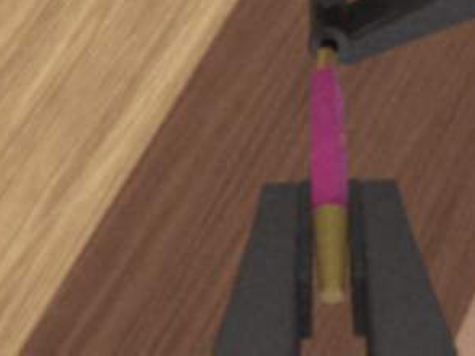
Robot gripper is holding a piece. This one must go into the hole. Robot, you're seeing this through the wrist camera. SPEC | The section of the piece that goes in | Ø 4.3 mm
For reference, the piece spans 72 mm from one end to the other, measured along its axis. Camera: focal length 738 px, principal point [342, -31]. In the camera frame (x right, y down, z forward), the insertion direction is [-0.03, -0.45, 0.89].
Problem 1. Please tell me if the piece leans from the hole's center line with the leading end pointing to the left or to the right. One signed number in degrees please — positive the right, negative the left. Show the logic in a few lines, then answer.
Leading end at [326, 54]
50 mm back along its center line: [329, 199]
If it were straight, that would be at [329, 198]
The difference has a component of 0.0 px to the left
At about 5.23 px/mm, that's 0.0 / 5.23 = 0.0 mm
Its back end leans asin(0.0 / 50) = 0° that way
So: 0

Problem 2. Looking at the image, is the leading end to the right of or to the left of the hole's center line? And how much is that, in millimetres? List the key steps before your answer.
Leading end at [326, 54], hole at [329, 46]
Gap along the axis ≈ 3.2 mm
Pushed straight in, it lands at [326, 47]
Its miss has a component of 3.4 px to the left
Scale that way ≈ 3.91 px/mm
Offset = 3.4 / 3.91 = 0.9 mm
So: 0.9 mm left
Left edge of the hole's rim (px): [319, 46]
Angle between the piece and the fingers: 0°
